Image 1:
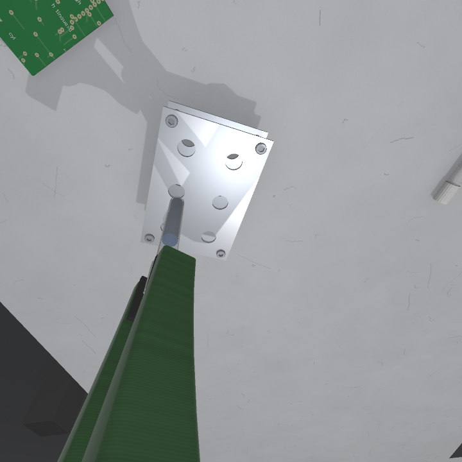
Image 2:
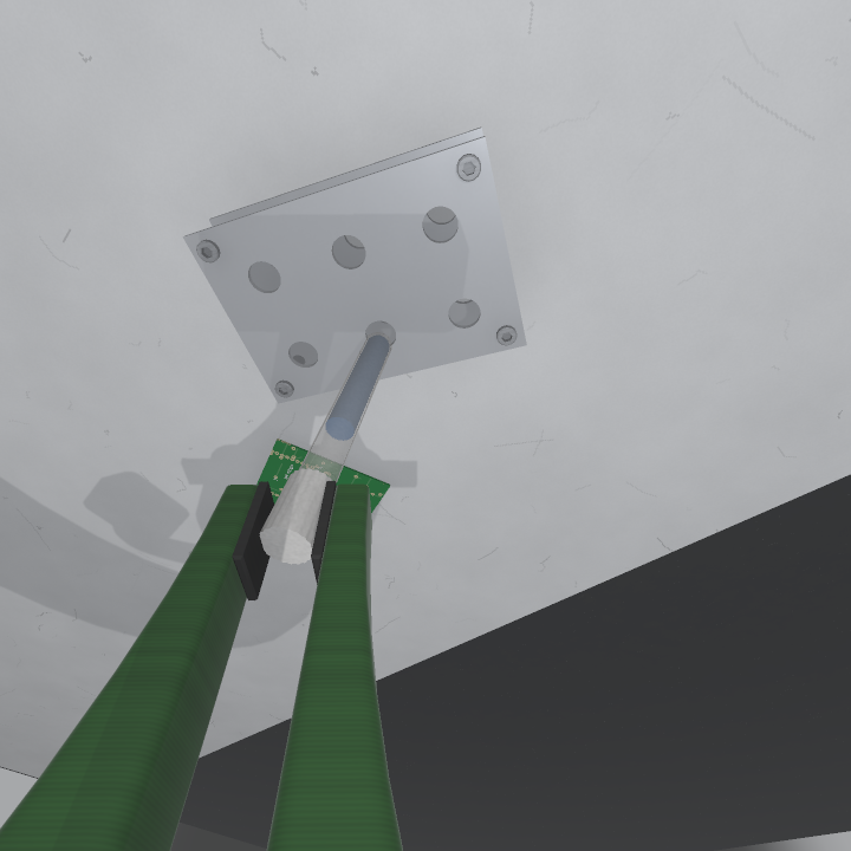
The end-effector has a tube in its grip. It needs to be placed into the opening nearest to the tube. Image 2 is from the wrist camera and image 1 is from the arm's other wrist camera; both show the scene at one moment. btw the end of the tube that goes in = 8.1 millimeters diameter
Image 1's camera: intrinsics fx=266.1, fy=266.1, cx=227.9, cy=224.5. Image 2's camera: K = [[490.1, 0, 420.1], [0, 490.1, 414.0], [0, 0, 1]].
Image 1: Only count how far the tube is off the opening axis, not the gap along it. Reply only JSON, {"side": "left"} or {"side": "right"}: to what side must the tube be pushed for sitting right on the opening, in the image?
{"side": "left"}

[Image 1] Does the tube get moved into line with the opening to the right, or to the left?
left

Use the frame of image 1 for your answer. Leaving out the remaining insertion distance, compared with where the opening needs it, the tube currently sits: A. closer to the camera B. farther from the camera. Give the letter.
B

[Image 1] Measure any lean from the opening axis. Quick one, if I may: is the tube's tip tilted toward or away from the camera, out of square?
Away

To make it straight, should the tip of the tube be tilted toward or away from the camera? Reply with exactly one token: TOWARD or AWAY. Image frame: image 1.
TOWARD
